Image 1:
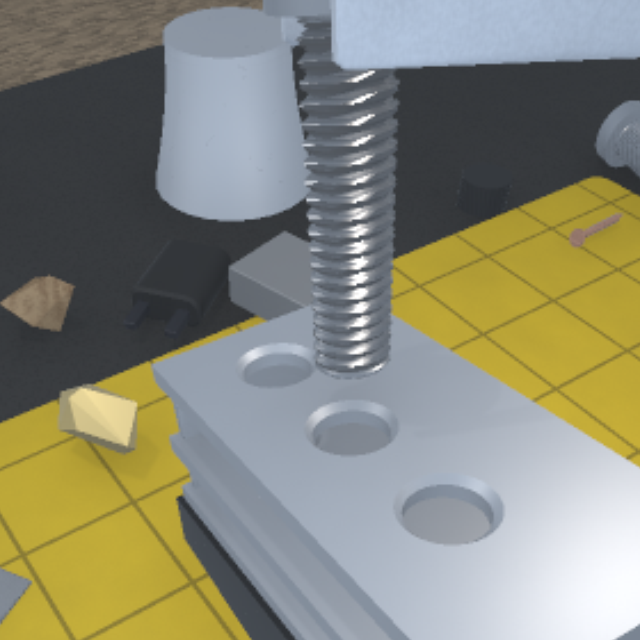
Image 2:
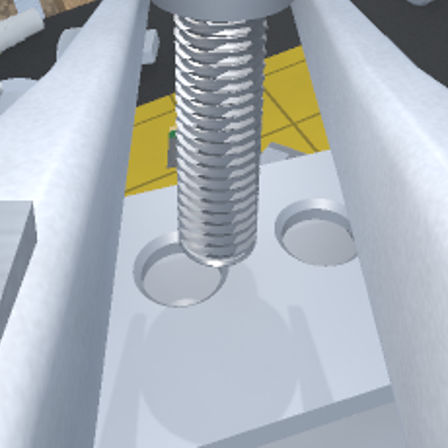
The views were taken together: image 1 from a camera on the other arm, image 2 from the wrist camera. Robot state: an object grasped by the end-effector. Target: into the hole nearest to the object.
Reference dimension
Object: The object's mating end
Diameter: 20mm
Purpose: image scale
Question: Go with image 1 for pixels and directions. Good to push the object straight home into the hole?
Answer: Not yet. Tilt the object's tail end 3° to the near side, pivoting on its tip. Move the object 10.4 mm to the near side. Then guide it straight in.
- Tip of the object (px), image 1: [352, 361]
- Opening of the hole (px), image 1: [351, 426]
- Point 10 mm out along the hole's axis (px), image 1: [351, 392]
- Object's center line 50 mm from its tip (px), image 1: [349, 120]
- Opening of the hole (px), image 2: [180, 266]
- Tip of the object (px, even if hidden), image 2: [217, 238]
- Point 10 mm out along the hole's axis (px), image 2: [178, 236]
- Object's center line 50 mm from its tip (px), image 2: [220, 61]
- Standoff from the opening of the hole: 12.4 mm
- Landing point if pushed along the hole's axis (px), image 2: [219, 275]
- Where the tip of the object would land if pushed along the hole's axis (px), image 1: [351, 404]
